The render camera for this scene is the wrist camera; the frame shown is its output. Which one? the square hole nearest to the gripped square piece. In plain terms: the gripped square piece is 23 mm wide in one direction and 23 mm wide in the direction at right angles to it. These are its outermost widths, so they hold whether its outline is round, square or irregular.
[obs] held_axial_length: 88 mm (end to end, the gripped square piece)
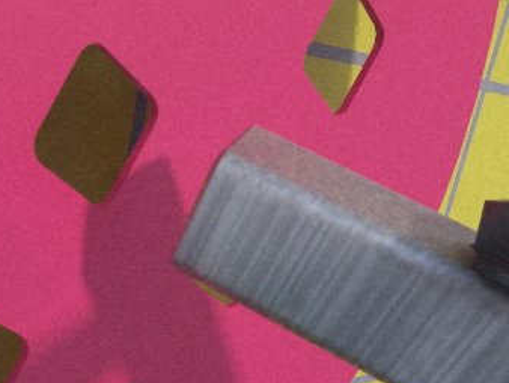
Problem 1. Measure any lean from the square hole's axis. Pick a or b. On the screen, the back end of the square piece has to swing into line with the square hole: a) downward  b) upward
b
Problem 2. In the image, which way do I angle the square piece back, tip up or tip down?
Tip down
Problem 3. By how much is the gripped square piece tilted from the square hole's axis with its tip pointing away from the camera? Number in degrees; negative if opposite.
-32
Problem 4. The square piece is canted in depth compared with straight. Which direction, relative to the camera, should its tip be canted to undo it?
Away from the camera
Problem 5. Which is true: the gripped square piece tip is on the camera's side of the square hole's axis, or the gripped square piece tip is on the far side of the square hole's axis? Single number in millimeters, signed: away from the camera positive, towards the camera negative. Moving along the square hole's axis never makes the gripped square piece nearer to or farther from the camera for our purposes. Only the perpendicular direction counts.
11
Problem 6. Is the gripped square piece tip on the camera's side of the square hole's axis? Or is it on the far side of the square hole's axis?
Far side
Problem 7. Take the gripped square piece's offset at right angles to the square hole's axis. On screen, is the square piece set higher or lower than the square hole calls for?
lower
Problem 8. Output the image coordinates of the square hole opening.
(98, 128)
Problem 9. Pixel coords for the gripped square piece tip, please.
(208, 193)
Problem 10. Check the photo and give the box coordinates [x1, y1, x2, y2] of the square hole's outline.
[25, 32, 164, 214]
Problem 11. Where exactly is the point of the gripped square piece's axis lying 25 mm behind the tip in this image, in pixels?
(341, 261)
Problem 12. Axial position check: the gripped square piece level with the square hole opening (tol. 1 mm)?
No
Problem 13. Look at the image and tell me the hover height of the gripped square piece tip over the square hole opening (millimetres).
19
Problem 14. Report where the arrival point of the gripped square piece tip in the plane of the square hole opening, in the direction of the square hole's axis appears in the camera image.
(133, 174)
